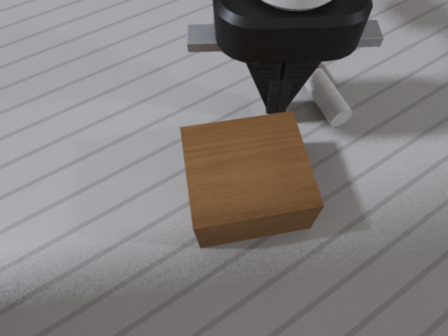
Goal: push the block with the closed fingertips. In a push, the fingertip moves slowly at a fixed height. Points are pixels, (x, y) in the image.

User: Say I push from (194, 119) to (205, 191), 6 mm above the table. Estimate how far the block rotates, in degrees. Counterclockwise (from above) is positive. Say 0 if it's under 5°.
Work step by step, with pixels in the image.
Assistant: In the image, it goes mostly down.
The center of mass is at (247, 179). Projected to the push's height, it's at (246, 187).
The push's line passes left of the center of mass.
Pushing down, left of the center of mass, turns it counterclockwise.
Answer: 27
